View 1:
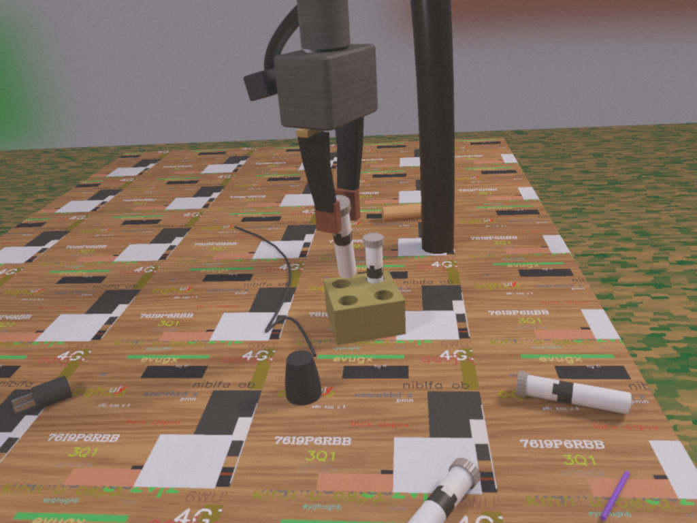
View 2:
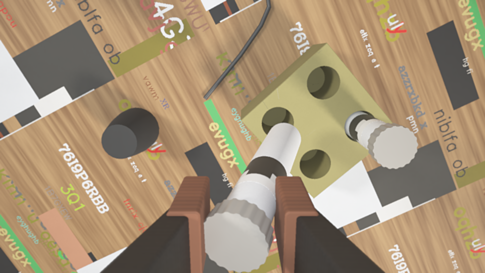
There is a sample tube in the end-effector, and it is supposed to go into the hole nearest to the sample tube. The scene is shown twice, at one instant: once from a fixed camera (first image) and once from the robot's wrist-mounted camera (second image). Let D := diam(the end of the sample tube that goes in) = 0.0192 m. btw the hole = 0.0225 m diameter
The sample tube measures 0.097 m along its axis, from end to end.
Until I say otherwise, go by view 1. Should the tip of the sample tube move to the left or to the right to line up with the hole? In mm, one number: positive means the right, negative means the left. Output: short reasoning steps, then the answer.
Tip at (347, 272), hole at (347, 300)
Gap along the axis ≈ 35.1 mm
Pushed straight in, it lands at (349, 300)
Its miss has a component of 1.6 px to the right
Scale that way ≈ 0.9 px/mm
Offset = 1.6 / 0.9 = 1.8 mm
=> -1.8

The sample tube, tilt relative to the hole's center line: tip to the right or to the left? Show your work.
Tip at (347, 272)
50 mm back along its center line: (342, 238)
If it were straight, that would be at (344, 229)
The difference has a component of 2.4 px to the left
At about 0.96 px/mm, that's 2.4 / 0.96 = 2.5 mm
Its back end leans asin(2.5 / 50) = 3° that way, so its tip points to the right
=> right

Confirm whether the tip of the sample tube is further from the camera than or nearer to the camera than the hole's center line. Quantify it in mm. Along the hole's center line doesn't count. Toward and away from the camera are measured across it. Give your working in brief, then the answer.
View 1: tip at (347, 272), hole at (347, 300)
View 2: tip at (284, 137), hole at (277, 122)
Let g be the gap along the axis, d the offset away from view 1's camera, and s the offset to the right in view 1
s ≈ 1.8 mm
In view 1 it looks 30.2 mm out along the axis: 0.87 g + 0.5 d = 30.2
In view 2 it looks -0.4 mm across the axis (right is positive): 1.0 d + 0.09 s = -0.4
Solving: g = 35.0 mm, d = -0.6 mm
=> 0.6 mm nearer

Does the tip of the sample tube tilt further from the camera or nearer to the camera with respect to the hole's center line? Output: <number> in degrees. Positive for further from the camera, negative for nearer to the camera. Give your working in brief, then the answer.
If it were straight, the sample tube would be seen about 63° from end-on
It's seen about 45° from end-on
Its back end leans 63 - 45 = 18° nearer to the camera, so its tip points further from the camera
=> 18
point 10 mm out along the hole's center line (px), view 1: (347, 292)
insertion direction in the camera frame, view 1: [0.06, 0.90, 0.44]
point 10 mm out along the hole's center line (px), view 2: (279, 126)
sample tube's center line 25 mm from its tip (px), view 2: (276, 154)
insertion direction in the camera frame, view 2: [0.00, -0.24, 0.97]
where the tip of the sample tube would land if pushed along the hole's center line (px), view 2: (278, 125)

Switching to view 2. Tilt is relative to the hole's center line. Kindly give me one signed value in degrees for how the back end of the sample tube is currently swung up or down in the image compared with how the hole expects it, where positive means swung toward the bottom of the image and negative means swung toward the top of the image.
+8°

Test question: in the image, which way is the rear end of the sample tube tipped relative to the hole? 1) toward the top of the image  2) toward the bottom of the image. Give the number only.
2
